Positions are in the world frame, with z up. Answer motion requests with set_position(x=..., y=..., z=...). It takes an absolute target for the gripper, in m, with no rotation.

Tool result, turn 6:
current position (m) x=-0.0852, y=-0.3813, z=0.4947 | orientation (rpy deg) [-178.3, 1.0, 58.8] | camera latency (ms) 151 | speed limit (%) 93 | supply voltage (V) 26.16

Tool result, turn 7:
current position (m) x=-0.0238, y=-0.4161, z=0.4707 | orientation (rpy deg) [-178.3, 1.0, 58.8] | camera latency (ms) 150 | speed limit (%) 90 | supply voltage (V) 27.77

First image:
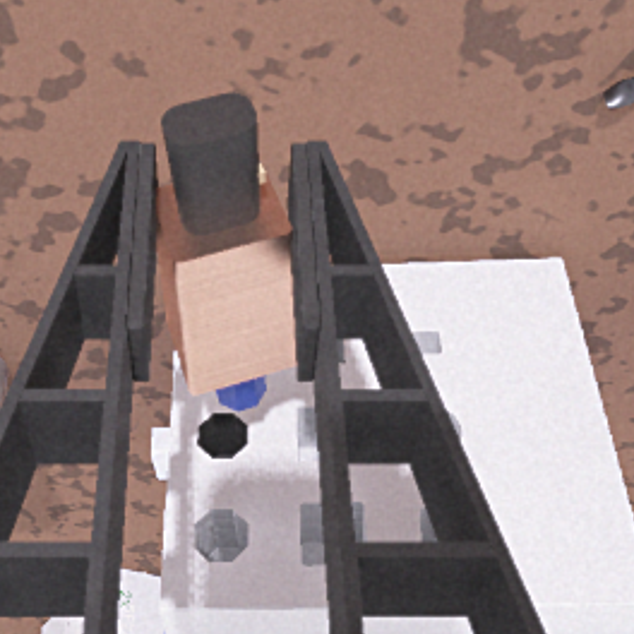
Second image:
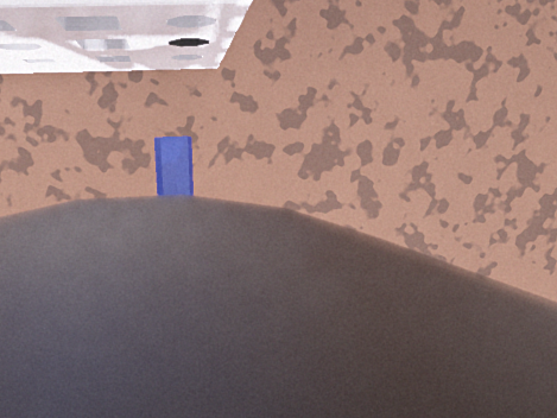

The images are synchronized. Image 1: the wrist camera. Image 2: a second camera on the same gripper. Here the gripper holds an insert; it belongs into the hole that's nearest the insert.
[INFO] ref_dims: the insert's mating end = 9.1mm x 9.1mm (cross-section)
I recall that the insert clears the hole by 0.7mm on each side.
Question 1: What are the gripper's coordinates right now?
x=-0.0238, y=-0.4161, z=0.4707
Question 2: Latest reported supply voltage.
27.77 V
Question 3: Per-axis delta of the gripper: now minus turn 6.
x=0.0614, y=-0.0348, z=-0.0240
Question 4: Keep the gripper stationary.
set_position(x=-0.0238, y=-0.4161, z=0.4707)
